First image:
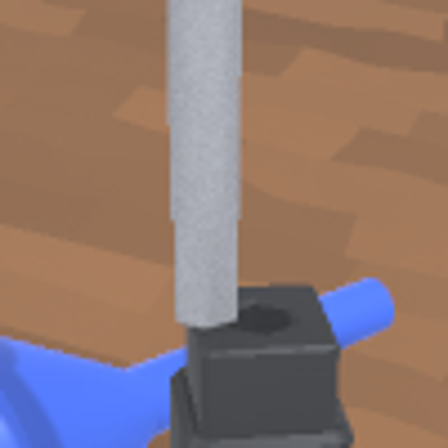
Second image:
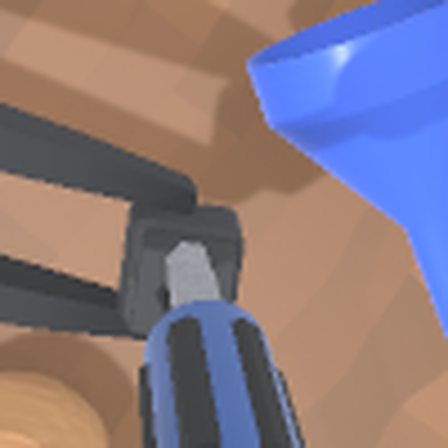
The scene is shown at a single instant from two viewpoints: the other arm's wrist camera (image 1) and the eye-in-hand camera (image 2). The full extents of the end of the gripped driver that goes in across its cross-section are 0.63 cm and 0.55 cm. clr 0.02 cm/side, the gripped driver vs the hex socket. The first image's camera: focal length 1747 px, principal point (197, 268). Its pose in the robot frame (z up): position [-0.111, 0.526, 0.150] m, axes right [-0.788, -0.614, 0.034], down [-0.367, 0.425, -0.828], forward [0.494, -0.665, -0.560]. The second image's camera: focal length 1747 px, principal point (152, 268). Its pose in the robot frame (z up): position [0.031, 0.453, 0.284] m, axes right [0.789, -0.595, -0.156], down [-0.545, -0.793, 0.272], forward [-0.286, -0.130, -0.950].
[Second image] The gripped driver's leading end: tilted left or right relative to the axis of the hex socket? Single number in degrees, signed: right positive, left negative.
-1

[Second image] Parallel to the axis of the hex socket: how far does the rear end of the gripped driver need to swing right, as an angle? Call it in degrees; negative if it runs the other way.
-1

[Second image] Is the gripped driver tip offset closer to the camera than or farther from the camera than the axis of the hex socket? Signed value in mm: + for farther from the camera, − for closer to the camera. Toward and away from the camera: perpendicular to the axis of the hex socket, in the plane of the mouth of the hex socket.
-5.0

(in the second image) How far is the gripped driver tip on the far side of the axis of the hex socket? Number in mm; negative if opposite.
-5.0

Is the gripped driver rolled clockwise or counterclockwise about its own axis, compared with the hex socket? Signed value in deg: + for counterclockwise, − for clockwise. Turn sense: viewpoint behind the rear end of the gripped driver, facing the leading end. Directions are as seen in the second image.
-3

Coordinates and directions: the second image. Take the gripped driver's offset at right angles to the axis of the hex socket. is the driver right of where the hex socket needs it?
yes

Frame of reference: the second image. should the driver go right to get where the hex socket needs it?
no
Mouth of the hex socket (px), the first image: (260, 316)
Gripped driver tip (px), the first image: (205, 317)
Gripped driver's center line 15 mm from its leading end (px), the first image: (204, 164)
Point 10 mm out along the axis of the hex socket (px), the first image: (261, 217)
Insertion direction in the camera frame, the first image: [0.00, 0.91, 0.42]
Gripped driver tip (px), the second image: (188, 261)
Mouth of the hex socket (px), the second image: (182, 296)
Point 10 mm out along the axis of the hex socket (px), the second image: (184, 319)
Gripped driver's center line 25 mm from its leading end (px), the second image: (199, 319)
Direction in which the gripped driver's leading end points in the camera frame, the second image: [-0.03, -0.29, 0.96]
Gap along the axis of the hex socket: 0.2 mm
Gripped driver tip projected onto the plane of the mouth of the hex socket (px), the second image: (188, 261)
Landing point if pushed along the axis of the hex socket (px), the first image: (205, 319)
